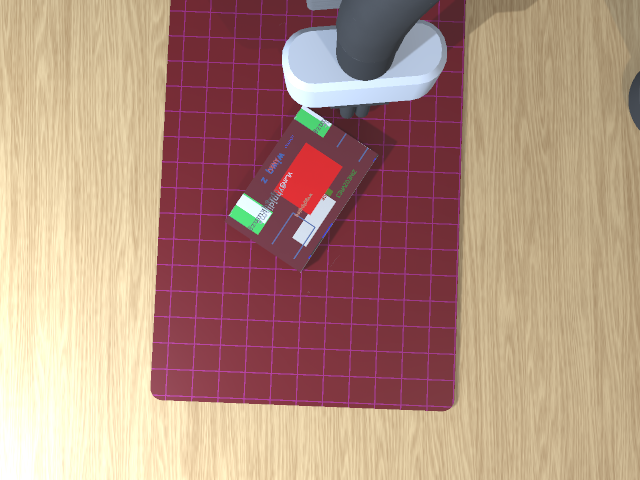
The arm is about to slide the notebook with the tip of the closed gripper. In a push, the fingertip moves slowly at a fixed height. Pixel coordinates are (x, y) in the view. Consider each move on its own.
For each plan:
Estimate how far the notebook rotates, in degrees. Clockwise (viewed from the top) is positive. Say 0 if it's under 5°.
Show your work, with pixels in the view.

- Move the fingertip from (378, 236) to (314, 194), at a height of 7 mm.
Center of mass: (301, 188)
Looking along the push, its line passes 2 mm right of the center of mass.
That leaves almost no lever to turn it.
Answer: 0

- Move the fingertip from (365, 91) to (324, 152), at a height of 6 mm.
Center of mass: (301, 188)
Looking along the push, its line passes 1 mm right of the center of mass.
That leaves almost no lever to turn it.
Answer: 0
